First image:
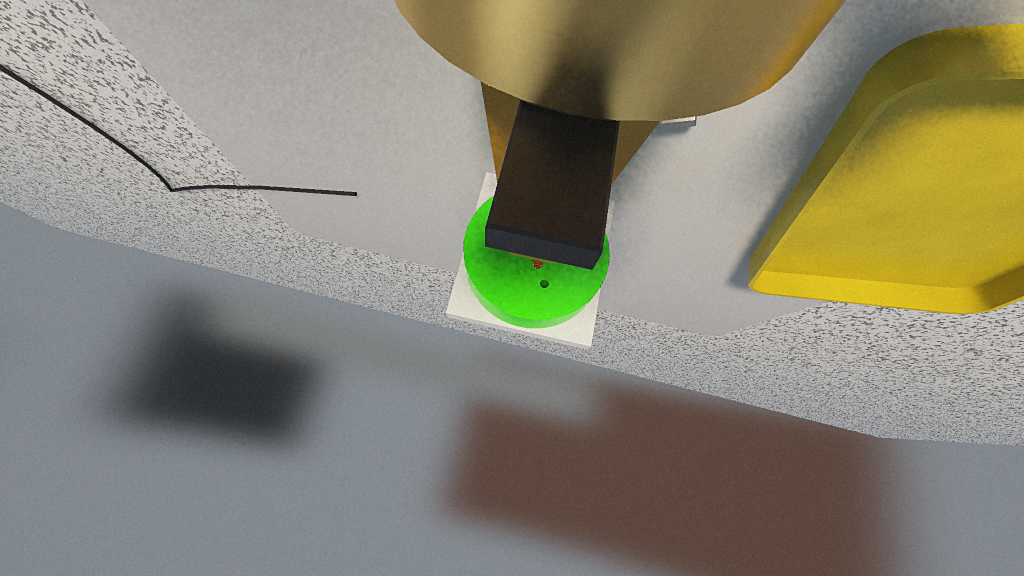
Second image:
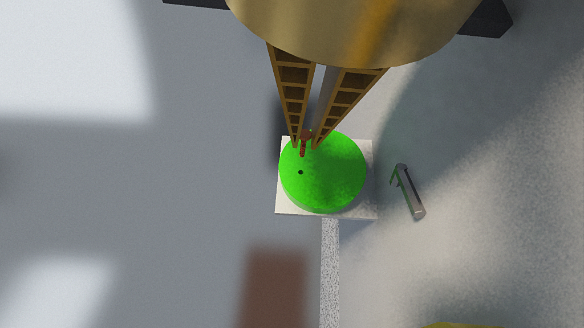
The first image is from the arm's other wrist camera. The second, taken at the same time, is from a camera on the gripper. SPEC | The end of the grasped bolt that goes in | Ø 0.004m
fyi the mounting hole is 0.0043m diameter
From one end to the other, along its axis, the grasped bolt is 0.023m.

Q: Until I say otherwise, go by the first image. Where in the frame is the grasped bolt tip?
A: (538, 265)

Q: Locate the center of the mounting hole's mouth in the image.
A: (544, 283)

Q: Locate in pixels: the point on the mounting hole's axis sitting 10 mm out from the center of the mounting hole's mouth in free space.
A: (547, 276)

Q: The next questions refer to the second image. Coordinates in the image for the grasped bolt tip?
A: (301, 155)

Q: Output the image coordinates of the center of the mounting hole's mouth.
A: (300, 172)

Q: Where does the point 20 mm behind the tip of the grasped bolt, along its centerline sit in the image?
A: (304, 136)

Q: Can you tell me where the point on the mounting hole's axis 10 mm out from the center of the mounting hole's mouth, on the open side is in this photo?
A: (300, 167)

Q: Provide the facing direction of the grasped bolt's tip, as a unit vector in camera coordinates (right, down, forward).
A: [-0.06, 0.64, 0.77]

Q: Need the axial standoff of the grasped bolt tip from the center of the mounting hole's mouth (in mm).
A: 20.9 mm

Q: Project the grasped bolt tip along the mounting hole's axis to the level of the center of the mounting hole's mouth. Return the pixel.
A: (301, 166)

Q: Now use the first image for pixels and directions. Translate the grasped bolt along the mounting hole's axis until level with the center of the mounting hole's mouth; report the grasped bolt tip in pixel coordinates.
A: (533, 280)

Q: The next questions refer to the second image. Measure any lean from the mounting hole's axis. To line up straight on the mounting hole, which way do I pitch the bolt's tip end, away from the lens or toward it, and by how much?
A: Away from the lens, 16°

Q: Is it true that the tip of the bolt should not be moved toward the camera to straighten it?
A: Yes
